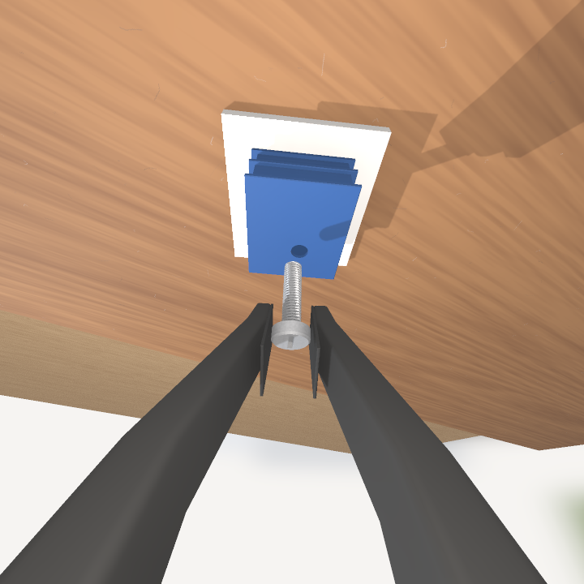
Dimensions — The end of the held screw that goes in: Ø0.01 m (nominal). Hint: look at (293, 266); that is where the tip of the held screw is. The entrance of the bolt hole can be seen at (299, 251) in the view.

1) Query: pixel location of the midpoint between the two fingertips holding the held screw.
(291, 324)
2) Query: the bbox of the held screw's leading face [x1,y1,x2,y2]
[284, 260, 301, 271]
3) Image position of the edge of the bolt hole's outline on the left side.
(290, 251)
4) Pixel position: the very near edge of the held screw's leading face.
(293, 260)
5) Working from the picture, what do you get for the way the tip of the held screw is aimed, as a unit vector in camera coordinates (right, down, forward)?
[0.03, -0.81, 0.58]
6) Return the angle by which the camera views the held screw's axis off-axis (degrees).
49°
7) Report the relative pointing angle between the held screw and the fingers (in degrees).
36°
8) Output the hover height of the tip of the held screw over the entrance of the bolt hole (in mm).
18.0 mm
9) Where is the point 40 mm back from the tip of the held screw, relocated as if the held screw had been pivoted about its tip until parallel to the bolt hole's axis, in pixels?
(290, 325)
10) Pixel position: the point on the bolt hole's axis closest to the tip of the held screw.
(299, 272)
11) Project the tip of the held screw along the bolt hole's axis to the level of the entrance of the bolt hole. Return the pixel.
(294, 245)
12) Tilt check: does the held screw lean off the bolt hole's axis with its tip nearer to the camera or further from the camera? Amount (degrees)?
nearer, 4°
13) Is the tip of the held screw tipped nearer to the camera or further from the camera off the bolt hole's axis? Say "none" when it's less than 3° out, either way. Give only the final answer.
nearer
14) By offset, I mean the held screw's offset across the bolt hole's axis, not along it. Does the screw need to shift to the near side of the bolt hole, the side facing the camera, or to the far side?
far
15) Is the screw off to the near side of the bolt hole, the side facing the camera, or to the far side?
near
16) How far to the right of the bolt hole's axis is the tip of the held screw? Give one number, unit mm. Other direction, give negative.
-3.5
